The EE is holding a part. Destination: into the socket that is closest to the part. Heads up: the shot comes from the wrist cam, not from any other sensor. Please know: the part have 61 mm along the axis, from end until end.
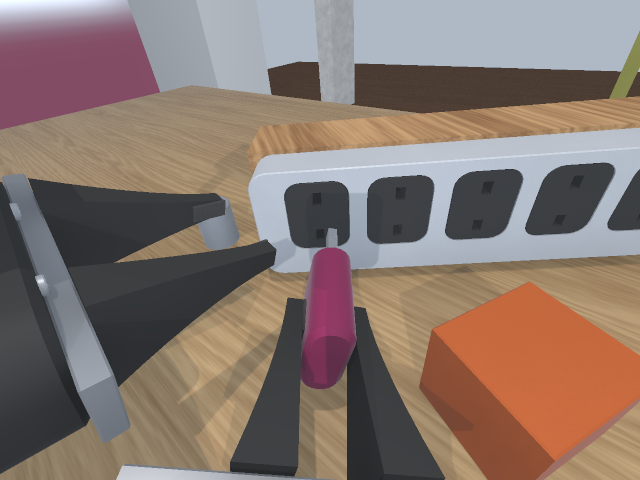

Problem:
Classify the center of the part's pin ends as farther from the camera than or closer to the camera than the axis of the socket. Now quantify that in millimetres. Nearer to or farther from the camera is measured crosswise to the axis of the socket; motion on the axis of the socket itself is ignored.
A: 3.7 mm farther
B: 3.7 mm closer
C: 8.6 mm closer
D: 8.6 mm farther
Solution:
D

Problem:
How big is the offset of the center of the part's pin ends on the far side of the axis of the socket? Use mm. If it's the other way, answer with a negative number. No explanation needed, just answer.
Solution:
8.6
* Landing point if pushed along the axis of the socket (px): (326, 231)

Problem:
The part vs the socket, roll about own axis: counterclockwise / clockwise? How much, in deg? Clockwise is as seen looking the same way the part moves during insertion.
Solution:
15° clockwise
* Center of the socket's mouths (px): (318, 217)
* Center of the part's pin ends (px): (326, 251)
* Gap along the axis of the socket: 17.1 mm

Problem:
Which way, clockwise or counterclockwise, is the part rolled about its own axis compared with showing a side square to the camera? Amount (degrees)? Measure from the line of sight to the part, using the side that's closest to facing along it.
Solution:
11° clockwise

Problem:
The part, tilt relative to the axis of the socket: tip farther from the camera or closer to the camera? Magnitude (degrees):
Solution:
0°
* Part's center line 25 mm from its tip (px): (326, 287)
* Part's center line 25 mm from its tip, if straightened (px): (327, 287)
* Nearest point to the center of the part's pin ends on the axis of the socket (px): (317, 236)
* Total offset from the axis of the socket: 9.7 mm
